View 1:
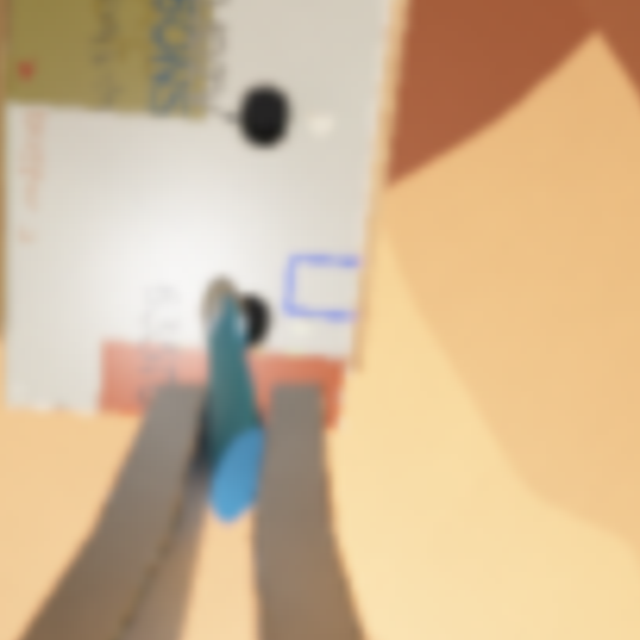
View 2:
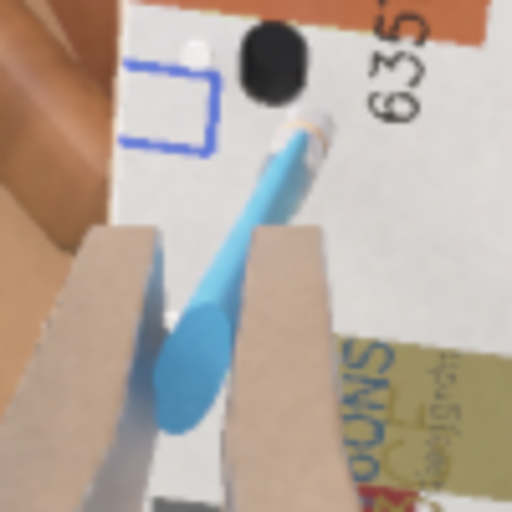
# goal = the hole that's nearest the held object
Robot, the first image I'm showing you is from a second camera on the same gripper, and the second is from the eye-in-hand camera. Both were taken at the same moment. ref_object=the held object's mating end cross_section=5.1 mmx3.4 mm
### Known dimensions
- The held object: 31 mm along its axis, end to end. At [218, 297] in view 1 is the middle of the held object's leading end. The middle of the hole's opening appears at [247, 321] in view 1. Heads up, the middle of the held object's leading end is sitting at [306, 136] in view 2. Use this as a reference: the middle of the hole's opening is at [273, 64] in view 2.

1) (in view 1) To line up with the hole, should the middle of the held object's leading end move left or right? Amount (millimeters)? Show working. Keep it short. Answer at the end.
Tip at [218, 297], hole at [247, 321]
Gap along the axis ≈ 2.7 mm
Pushed straight in, it lands at [220, 284]
Its miss has a component of 30.4 px left
Scale that way ≈ 10.46 px/mm
Offset = 30.4 / 10.46 = 2.9 mm
Answer: 2.9 mm right
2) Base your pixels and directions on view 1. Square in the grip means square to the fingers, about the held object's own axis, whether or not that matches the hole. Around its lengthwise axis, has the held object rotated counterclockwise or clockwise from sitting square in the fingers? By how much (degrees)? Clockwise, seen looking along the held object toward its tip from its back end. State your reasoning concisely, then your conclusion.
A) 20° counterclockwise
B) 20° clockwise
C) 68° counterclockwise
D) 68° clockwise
Across its tip, its midline runs from [201, 293] to [236, 301]
Square in the fingers, that would run from [200, 298] to [236, 295]
So it's rolled about 20° clockwise
Answer: B
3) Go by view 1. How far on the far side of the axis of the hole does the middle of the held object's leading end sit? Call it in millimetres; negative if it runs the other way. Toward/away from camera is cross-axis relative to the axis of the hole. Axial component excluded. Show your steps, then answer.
View 1: tip at [218, 297], hole at [247, 321]
View 2: tip at [306, 136], hole at [273, 64]
Let g be the gap along the axis, d the offset away from view 1's camera, and s the offset to the right in view 1
s ≈ -2.9 mm
In view 1 it looks -2.1 mm out along the axis: 0.46 g + 0.89 d + 0.02 s = -2.1
In view 2 it looks 4.0 mm out along the axis: 0.43 g - 0.89 d + 0.14 s = 4.0
Solving: g = 2.7 mm, d = -3.7 mm
Answer: -3.7
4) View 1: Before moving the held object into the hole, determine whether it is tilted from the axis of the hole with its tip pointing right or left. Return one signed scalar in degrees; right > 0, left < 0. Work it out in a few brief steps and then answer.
Tip at [218, 297]
30 mm back along its center line: [239, 468]
If it were straight, that would be at [200, 464]
The difference has a component of 38.7 px right
At about 12.69 px/mm, that's 38.7 / 12.69 = 3.0 mm
Its back end leans asin(3.0 / 30) = 6° that way, so its tip points left
Answer: -6
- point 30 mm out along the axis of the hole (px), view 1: [235, 487]
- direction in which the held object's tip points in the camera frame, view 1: [-0.16, -0.48, 0.86]
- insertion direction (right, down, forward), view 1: [-0.06, -0.47, 0.88]
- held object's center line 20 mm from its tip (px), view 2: [237, 275]
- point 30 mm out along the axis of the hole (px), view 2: [210, 283]
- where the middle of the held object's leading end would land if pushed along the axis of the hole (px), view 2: [310, 118]
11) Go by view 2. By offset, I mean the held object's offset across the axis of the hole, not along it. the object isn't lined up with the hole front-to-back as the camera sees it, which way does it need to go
forward, toward the camera
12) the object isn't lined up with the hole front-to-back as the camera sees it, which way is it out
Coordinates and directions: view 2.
back, away from the camera
